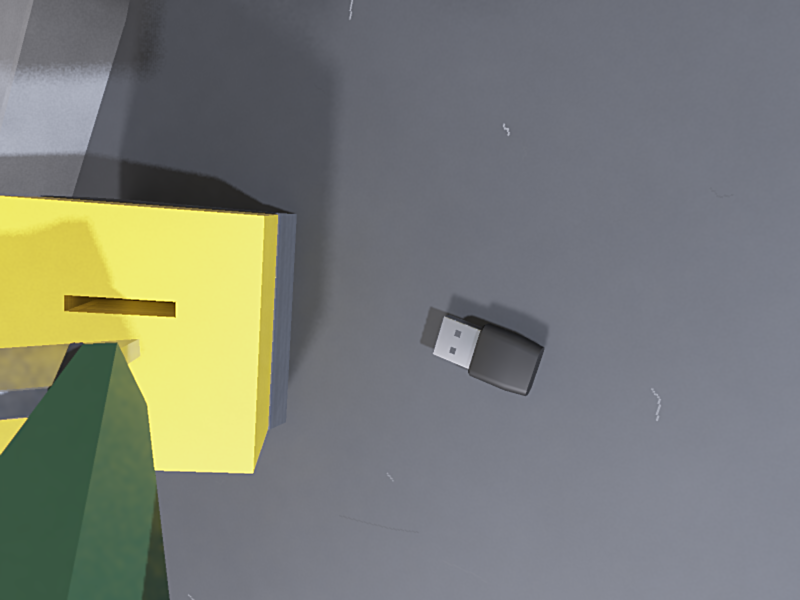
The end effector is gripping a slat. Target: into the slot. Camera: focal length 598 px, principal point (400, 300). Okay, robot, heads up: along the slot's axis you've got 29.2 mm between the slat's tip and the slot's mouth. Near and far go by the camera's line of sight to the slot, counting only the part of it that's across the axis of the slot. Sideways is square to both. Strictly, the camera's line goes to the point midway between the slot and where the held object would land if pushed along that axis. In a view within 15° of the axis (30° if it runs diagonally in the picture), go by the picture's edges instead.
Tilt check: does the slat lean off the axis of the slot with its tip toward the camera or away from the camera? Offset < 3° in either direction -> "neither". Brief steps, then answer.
If it were straight, the slat would be seen about 27° from end-on
It's seen about 18° from end-on
Its tail end leans 27 - 18 = 9° toward the camera, so its tip points away from the camera
Final answer: Away

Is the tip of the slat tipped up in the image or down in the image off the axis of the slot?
Down

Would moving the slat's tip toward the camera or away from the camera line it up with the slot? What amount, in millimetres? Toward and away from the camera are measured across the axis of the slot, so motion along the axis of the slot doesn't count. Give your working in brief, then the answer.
Tip at (71, 352), slot at (120, 306)
Gap along the axis ≈ 29.2 mm
Pushed straight in, it lands at (120, 325)
Its miss has a component of 9.8 px away from the camera
Scale that way ≈ 3.82 px/mm
Offset = 9.8 / 3.82 = 2.6 mm
Final answer: Toward, 2.6 mm

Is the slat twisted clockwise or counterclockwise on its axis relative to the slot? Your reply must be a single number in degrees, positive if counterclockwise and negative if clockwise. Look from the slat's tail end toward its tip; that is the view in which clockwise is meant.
+6
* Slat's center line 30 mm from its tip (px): (13, 376)
